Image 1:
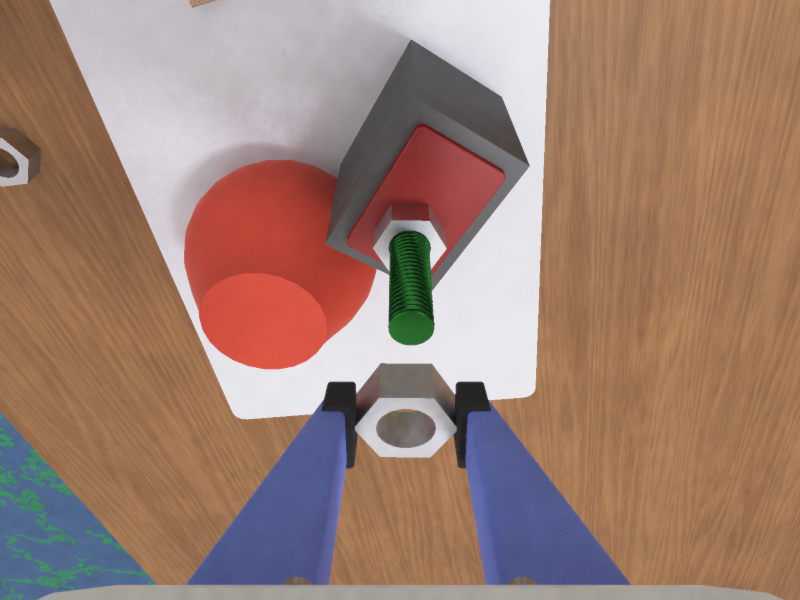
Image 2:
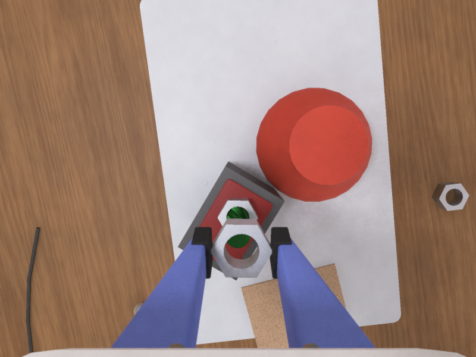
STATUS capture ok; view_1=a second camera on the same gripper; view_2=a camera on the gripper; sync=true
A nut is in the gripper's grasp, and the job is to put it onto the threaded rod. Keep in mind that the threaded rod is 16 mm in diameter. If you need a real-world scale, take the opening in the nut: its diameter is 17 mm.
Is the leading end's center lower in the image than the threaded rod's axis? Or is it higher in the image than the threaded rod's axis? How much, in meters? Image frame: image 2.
0.0029 m higher
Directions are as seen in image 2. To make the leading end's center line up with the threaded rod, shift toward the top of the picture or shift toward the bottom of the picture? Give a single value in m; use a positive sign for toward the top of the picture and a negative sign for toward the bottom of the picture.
-0.0029
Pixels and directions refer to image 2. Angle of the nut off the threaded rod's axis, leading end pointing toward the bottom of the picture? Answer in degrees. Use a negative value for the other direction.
0
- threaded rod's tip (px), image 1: [411, 329]
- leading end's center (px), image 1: [405, 393]
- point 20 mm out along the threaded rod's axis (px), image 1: [412, 372]
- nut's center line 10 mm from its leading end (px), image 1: [405, 419]
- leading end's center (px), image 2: [241, 243]
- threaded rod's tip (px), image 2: [237, 235]
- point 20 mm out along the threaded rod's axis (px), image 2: [237, 245]
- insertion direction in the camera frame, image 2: [0.00, -0.10, 1.00]
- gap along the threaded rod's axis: 0.0260 m
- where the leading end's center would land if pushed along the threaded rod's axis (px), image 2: [241, 230]
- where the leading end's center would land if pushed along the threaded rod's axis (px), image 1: [405, 336]
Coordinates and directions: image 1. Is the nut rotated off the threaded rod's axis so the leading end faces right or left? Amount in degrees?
0 deg
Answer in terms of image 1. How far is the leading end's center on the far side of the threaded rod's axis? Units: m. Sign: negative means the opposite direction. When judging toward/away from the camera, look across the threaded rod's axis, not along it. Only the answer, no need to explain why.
0.0029
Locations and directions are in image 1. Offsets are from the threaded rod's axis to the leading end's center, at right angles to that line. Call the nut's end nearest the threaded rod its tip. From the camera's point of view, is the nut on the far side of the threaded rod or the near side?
The far side
